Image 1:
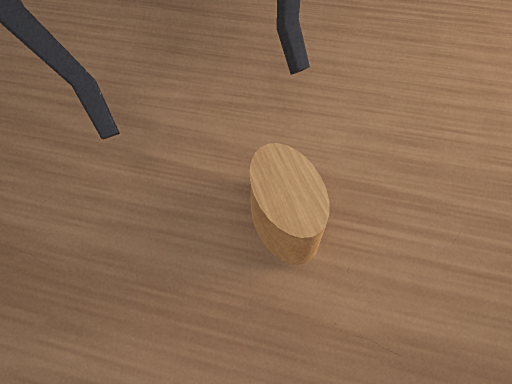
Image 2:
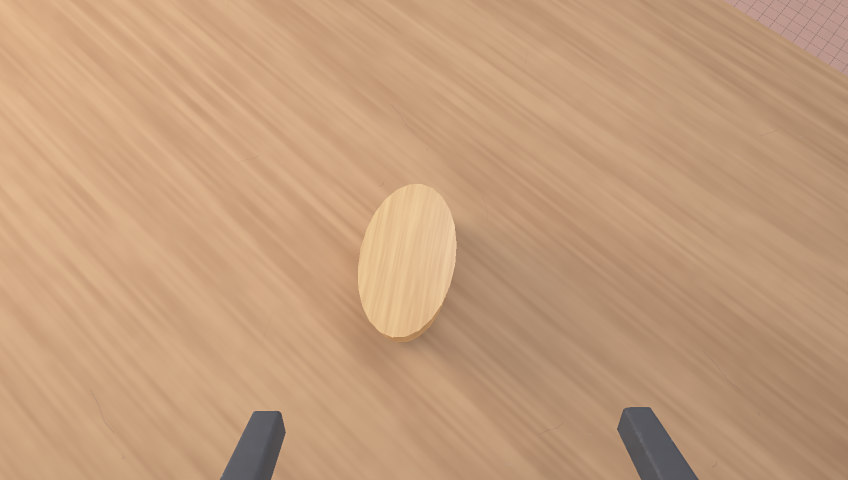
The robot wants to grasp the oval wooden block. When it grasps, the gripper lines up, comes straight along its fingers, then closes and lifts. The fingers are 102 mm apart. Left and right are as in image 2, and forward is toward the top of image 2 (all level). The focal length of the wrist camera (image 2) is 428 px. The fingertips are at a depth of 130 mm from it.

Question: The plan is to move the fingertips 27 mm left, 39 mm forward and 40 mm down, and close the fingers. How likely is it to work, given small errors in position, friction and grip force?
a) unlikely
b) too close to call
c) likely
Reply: b

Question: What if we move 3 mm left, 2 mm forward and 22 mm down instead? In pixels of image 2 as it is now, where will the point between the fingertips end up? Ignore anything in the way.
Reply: (438, 408)

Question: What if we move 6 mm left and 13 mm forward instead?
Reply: (433, 377)
